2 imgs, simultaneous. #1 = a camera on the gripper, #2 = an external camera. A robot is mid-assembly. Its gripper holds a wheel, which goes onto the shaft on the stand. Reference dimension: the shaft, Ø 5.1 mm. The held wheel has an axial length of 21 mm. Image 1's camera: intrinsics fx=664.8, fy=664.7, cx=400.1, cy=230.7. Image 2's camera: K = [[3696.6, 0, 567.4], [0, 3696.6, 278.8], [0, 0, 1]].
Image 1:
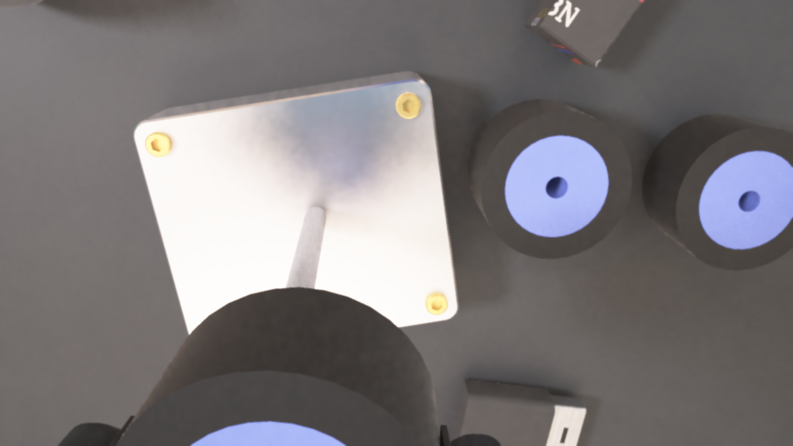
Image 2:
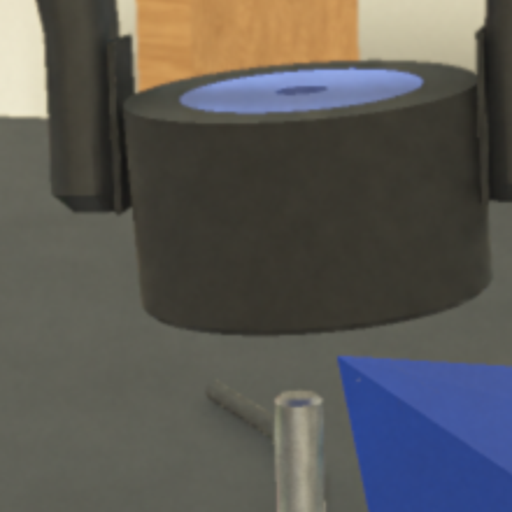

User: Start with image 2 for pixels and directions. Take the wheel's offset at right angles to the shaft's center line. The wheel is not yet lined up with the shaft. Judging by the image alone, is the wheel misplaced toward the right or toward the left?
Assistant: Toward the right
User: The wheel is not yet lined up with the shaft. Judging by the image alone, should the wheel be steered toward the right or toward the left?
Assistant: Toward the left
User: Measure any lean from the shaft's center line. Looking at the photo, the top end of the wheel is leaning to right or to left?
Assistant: left
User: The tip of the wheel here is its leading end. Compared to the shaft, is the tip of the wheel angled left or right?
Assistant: Right.
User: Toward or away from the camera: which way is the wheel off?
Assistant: Toward the camera
